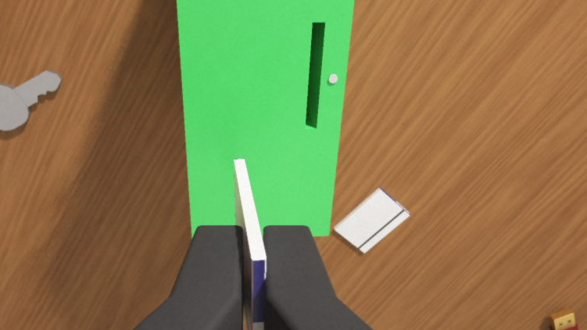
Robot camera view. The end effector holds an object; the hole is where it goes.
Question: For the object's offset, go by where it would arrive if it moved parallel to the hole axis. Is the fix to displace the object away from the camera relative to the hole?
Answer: No

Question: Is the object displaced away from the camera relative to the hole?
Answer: Yes

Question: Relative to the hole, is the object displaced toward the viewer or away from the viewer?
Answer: Away from the viewer

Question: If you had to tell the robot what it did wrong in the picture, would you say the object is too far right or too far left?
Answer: I'd say it's too far left.

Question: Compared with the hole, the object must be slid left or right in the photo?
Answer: Right

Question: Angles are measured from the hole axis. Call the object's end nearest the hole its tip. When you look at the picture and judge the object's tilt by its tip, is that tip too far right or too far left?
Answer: The tip is too far left.

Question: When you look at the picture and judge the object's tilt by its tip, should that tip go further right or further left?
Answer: The tip should go further right.

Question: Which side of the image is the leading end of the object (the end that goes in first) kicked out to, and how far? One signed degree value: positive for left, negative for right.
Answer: 2°
